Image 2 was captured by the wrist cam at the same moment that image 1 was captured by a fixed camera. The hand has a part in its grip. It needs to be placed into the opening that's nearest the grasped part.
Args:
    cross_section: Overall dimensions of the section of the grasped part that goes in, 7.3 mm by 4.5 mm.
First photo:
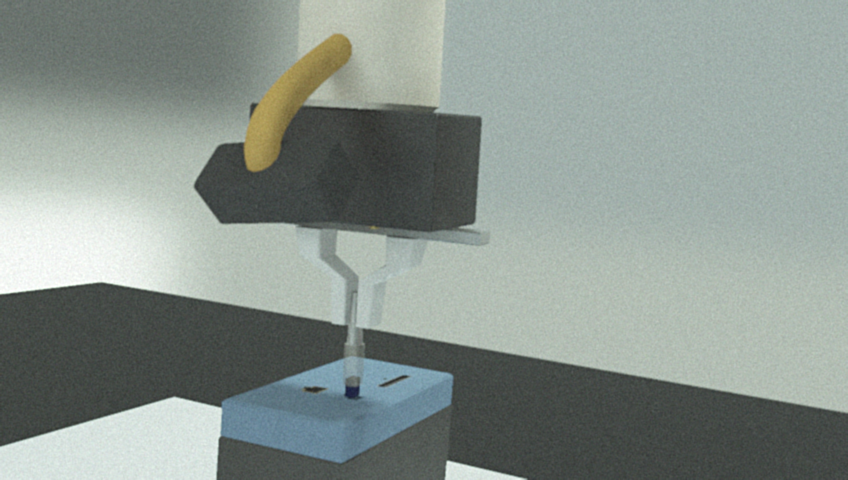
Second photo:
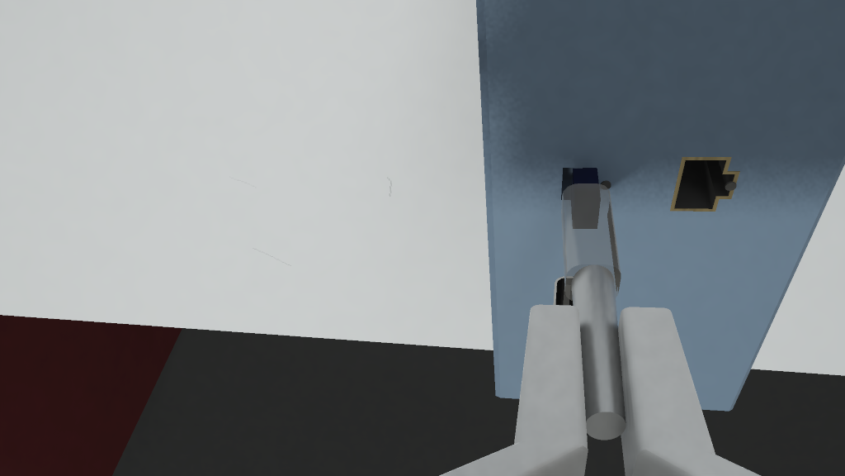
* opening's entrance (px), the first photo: (355, 397)
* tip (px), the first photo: (352, 396)
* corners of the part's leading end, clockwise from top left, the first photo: (344, 396), (351, 393), (359, 395), (352, 398)
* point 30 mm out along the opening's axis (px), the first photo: (359, 337)
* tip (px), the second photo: (583, 182)
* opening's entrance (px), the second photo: (576, 184)
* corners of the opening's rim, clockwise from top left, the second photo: (562, 167), (592, 167), (589, 200), (561, 199)
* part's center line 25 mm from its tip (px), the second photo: (592, 279)
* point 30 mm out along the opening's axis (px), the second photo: (582, 306)
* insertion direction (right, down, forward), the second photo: [0.12, -0.71, 0.69]
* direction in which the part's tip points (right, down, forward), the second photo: [0.11, -0.70, 0.71]
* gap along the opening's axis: 0.9 mm
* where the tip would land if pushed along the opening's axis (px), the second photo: (583, 179)
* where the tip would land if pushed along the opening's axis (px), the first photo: (352, 397)
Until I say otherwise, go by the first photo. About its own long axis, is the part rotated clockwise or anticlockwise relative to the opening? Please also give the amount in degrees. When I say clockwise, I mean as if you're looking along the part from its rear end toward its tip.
0.0 deg
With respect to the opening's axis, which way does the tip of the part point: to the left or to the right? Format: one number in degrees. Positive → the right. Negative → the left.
1.3
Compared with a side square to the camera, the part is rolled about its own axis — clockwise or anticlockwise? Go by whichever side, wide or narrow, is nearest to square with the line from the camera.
clockwise
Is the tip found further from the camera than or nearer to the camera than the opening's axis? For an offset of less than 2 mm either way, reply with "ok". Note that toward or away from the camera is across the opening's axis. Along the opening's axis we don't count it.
ok
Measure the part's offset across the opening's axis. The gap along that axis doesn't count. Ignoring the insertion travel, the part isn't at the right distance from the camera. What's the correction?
Move it farther from the camera.
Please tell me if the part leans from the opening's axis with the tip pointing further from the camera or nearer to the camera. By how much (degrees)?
1.0 deg further
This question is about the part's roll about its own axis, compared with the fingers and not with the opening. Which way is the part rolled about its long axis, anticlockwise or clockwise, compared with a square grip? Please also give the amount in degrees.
0.0 deg
